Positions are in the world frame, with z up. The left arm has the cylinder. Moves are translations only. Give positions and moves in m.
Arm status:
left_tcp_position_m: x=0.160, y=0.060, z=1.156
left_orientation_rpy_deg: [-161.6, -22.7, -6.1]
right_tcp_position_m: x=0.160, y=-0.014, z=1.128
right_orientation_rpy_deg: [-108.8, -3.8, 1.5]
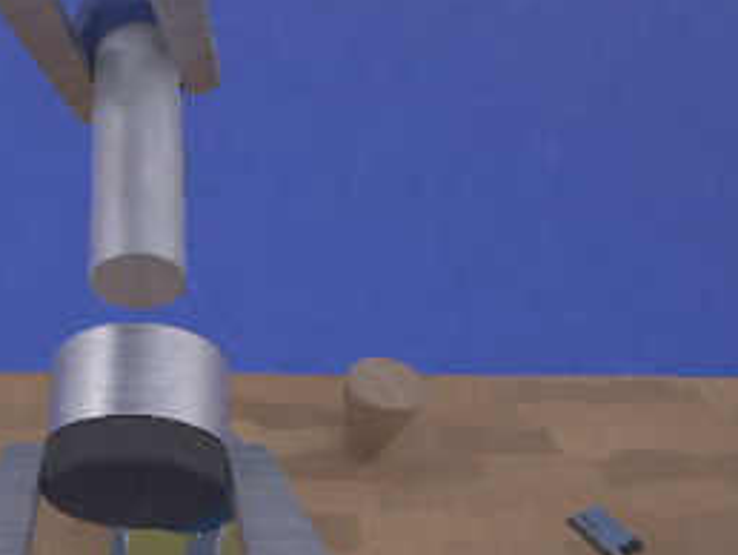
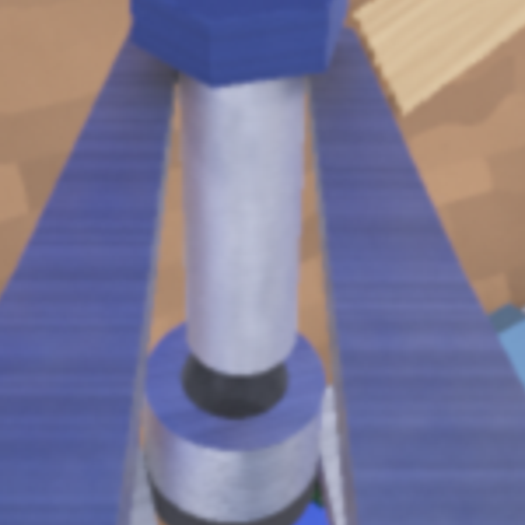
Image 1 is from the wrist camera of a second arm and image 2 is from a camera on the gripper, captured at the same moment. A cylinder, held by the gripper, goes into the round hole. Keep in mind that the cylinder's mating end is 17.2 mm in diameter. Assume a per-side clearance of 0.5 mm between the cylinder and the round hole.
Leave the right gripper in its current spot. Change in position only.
x=0.000, y=0.000, z=0.000
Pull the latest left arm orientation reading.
[-161.6, -22.7, -6.1]
